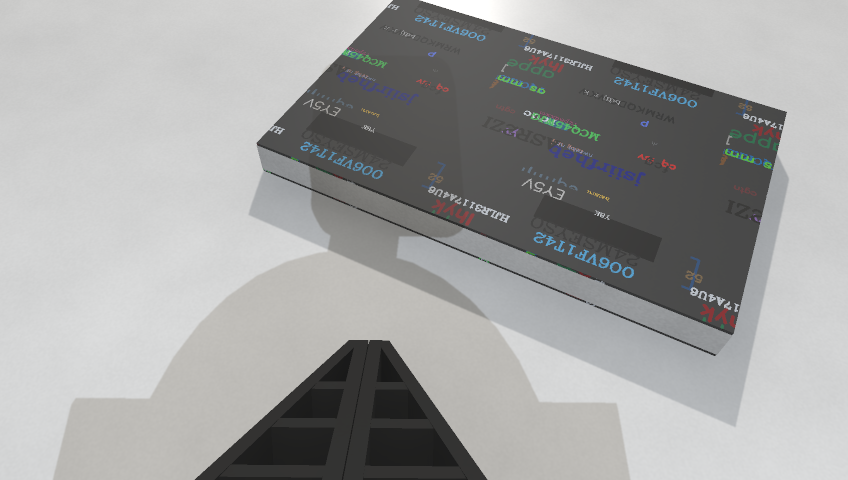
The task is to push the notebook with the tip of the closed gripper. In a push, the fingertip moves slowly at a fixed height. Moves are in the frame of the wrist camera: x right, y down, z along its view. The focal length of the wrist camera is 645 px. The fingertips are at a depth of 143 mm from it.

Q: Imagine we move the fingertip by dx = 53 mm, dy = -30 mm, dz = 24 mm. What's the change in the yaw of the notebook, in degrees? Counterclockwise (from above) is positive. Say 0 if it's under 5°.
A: 14

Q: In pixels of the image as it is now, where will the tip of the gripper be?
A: (579, 230)

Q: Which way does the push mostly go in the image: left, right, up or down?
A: right

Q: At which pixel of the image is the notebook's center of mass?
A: (527, 141)

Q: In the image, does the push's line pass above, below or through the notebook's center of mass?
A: Below it
